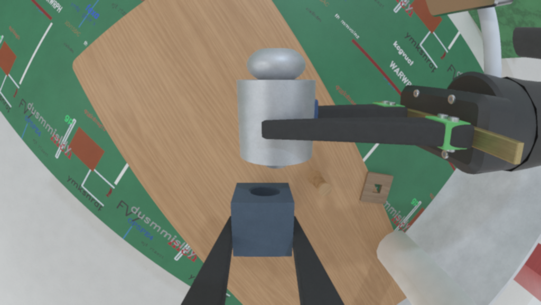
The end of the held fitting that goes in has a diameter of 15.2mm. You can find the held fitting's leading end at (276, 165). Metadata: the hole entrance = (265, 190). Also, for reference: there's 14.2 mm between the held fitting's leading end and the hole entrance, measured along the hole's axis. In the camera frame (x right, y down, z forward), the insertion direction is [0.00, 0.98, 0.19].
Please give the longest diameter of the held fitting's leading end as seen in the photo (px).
21 px
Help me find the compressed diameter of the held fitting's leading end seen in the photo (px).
7 px
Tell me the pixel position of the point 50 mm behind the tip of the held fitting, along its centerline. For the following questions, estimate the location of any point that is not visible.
(276, 65)
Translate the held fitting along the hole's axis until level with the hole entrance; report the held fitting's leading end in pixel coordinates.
(275, 191)
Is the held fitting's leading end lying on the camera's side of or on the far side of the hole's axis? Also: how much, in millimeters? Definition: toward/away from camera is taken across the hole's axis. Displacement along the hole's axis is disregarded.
Camera's side, 1 mm
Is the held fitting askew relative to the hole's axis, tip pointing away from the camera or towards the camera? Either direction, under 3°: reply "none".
Away
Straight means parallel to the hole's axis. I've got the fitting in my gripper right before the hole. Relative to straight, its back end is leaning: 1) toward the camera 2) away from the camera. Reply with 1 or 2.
1
